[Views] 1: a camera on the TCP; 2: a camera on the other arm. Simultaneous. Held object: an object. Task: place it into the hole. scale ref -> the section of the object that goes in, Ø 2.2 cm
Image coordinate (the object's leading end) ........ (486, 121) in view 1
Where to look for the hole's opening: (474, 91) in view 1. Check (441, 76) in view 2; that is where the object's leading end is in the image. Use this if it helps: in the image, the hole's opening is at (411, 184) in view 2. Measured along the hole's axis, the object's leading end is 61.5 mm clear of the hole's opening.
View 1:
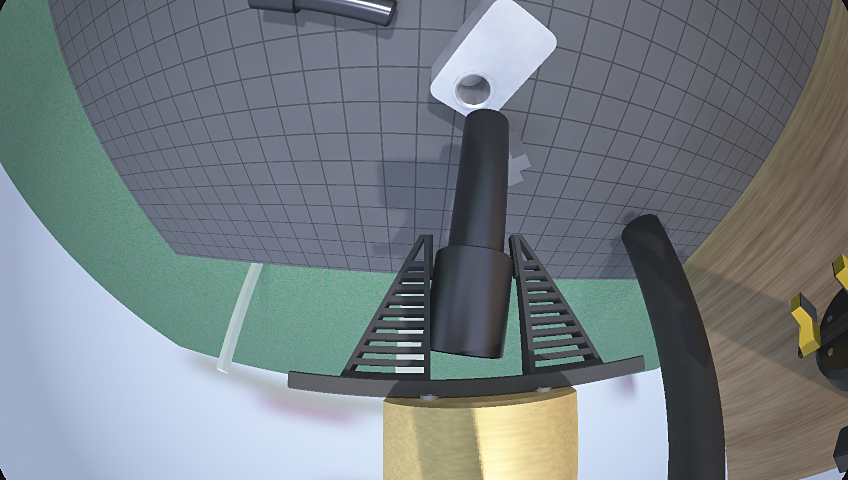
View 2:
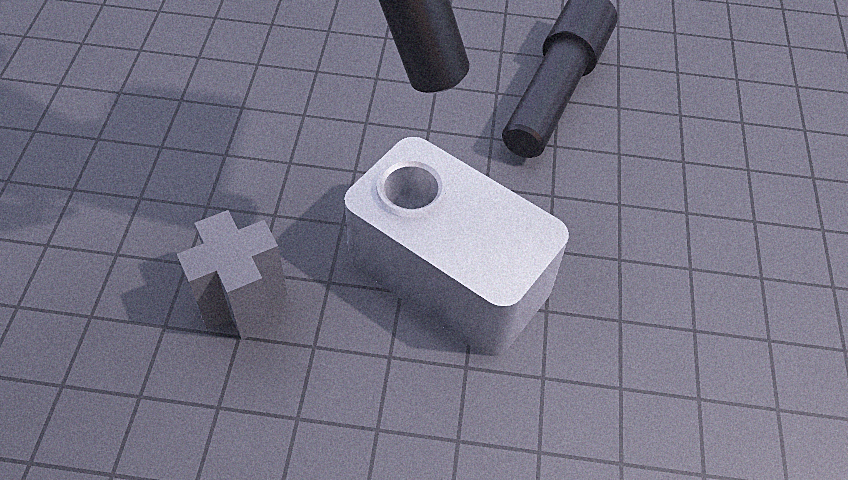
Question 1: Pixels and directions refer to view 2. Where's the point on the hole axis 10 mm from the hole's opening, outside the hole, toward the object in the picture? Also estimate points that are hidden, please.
(411, 169)
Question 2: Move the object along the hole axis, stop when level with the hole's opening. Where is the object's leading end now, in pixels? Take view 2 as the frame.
(433, 185)
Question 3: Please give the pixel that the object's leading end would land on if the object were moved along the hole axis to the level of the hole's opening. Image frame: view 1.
(474, 79)
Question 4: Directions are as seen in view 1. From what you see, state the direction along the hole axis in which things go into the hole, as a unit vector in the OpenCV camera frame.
[0.04, -0.77, 0.63]
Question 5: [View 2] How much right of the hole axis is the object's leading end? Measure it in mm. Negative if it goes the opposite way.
9.0
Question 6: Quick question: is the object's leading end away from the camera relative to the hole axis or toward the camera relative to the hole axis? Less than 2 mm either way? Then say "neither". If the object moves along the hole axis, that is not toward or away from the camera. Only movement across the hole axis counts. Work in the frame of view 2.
neither
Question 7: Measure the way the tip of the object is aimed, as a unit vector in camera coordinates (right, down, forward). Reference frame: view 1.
[0.16, -0.93, 0.32]
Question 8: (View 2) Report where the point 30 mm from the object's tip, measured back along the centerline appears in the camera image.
(415, 3)
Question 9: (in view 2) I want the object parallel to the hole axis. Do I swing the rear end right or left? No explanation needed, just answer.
Right
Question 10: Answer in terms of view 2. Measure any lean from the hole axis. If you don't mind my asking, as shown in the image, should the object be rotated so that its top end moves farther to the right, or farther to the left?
Its top end should move 19° farther to the right.
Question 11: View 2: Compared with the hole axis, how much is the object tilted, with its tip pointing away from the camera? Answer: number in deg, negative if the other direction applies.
-9
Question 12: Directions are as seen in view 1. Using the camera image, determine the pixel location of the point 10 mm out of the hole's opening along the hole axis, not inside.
(475, 96)
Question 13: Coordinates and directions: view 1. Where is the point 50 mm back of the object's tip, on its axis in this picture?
(479, 213)
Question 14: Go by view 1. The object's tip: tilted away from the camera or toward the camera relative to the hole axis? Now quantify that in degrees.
Toward, 17 degrees
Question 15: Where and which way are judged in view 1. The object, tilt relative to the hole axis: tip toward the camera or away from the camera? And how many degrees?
Toward, 17 degrees
